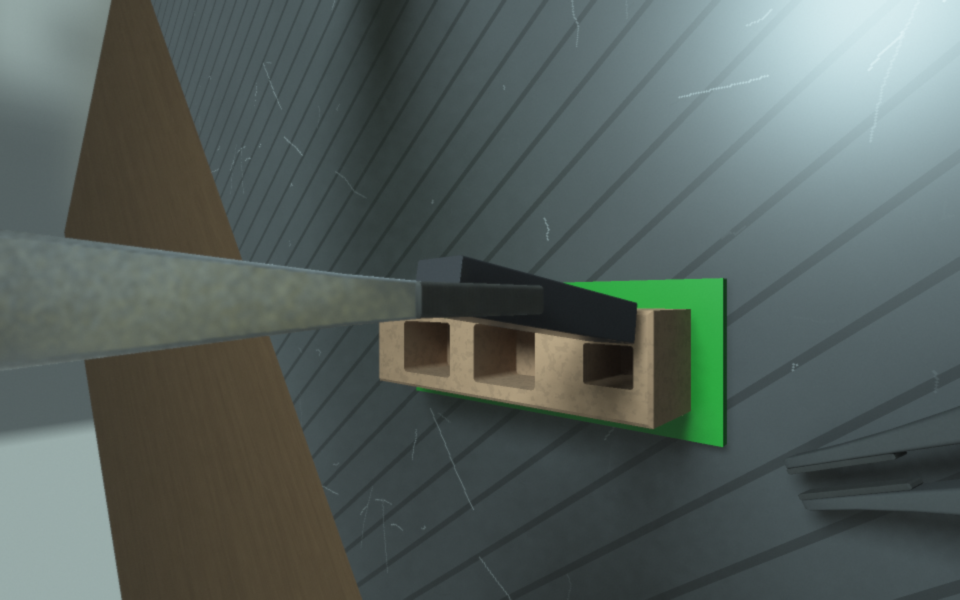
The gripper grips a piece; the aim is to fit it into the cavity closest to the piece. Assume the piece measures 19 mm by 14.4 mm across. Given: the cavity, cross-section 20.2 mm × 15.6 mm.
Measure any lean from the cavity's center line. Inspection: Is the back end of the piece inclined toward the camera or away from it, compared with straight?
The back end is inclined 5.6° away from the camera.

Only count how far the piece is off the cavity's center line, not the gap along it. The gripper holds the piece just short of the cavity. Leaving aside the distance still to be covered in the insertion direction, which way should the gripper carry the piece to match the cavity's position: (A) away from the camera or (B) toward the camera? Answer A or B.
A

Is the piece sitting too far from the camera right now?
No

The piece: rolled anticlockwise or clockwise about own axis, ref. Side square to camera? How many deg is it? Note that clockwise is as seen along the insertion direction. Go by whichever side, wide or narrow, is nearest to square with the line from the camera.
anticlockwise, 8.7°

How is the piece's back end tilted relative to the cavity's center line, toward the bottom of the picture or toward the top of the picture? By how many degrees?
up, 9.9°

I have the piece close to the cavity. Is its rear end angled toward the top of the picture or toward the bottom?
Top
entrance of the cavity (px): x=607, y=365
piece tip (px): x=612, y=322
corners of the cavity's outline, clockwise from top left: x=582, y=342, x=633, y=346, x=633, y=390, x=582, y=383
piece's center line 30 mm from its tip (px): x=557, y=311
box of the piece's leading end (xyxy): [588, 302, 637, 344]
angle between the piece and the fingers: 11.4°
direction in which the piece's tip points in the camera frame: [0.75, 0.15, 0.64]
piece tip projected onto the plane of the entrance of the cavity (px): x=617, y=322
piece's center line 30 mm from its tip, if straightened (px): x=566, y=325
